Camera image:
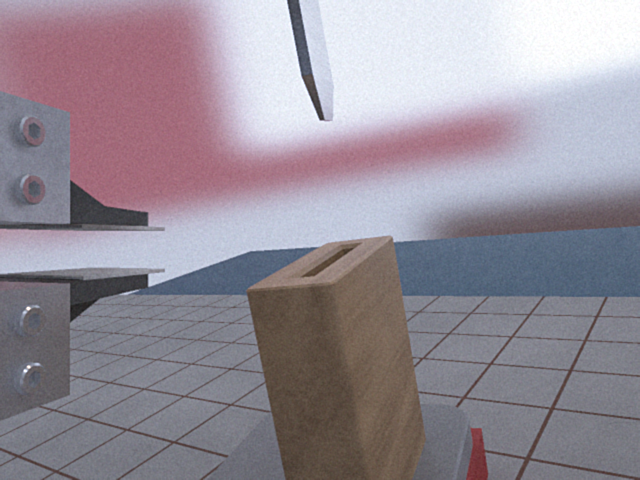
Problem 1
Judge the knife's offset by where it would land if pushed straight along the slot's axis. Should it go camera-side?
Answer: Yes.

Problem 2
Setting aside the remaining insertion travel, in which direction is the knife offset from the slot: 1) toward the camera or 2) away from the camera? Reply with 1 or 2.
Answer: 2

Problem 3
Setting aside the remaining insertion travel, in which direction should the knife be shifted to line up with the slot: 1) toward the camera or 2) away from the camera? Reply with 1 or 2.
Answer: 1

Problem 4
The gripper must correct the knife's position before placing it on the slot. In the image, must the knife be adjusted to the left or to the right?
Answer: To the left

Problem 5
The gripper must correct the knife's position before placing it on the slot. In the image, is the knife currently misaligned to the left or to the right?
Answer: To the right

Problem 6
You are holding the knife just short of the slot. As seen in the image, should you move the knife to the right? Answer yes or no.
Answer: No
